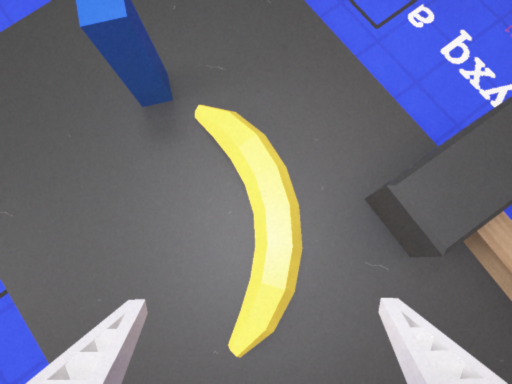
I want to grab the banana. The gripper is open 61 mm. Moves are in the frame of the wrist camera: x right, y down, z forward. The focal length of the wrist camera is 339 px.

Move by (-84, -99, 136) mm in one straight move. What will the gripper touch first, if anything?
Nothing

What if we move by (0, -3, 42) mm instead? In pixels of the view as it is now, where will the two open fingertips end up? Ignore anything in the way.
(181, 263) and (339, 261)

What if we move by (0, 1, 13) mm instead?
(160, 294) and (363, 293)
